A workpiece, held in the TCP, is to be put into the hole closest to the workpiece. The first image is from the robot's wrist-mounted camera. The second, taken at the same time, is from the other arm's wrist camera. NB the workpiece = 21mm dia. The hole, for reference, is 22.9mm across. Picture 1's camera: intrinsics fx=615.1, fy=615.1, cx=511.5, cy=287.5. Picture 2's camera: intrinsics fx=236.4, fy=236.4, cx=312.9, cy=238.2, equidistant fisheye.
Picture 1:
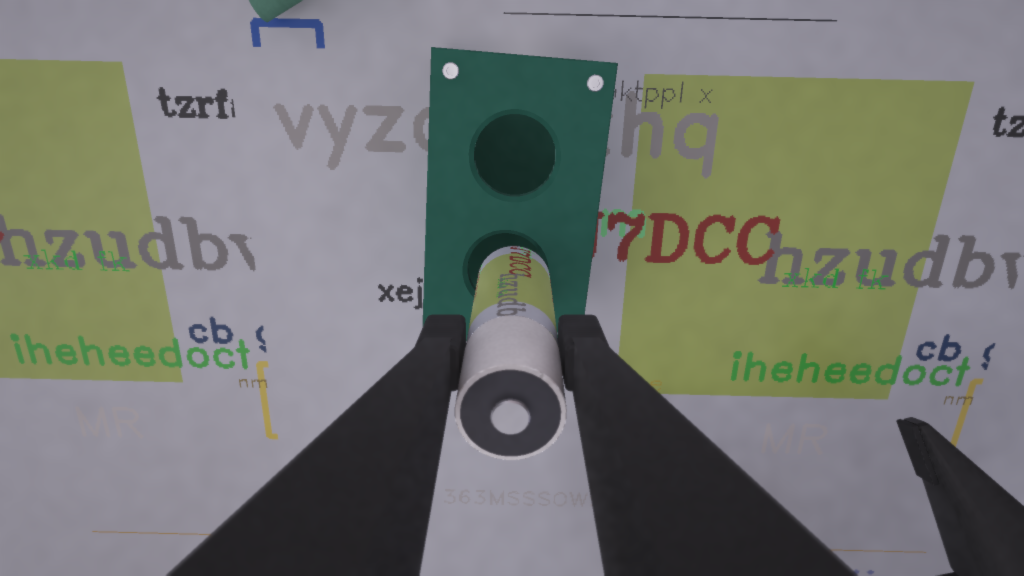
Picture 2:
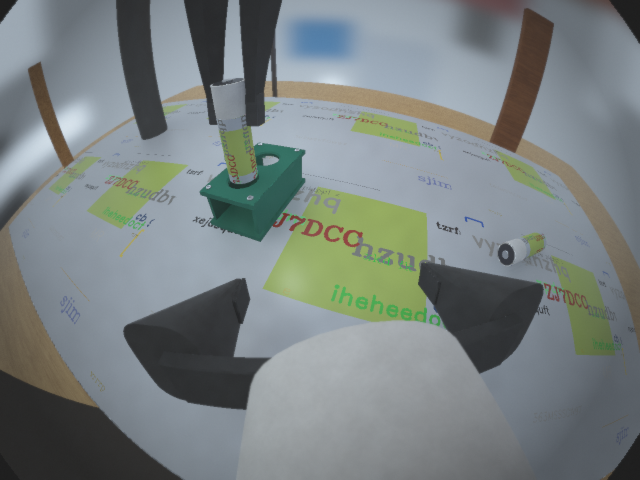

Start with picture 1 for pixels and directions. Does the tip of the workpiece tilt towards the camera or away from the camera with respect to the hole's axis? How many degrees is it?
towards, 1°

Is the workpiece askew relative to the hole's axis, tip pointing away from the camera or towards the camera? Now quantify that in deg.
towards, 1°

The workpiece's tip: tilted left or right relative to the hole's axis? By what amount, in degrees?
0°

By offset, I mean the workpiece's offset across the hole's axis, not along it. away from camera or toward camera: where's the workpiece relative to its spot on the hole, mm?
away from camera, 1.2 mm

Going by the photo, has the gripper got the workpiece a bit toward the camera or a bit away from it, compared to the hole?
A bit away from the camera, 1.2 mm.
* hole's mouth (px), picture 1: (505, 271)
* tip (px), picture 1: (514, 280)
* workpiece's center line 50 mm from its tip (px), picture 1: (511, 362)
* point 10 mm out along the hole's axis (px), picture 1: (504, 283)
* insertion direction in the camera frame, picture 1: [0.01, -0.35, 0.94]
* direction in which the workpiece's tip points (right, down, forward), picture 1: [0.01, -0.37, 0.93]
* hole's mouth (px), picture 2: (242, 178)
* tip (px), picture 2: (243, 176)
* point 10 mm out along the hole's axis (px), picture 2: (240, 167)
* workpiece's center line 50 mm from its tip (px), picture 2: (232, 111)
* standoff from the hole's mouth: 3.7 mm
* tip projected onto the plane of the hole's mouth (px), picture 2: (244, 180)
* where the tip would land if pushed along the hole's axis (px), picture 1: (514, 275)

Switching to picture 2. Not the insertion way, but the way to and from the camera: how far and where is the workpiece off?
2.6 mm too close to the camera

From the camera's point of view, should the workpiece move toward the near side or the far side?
Toward the far side.
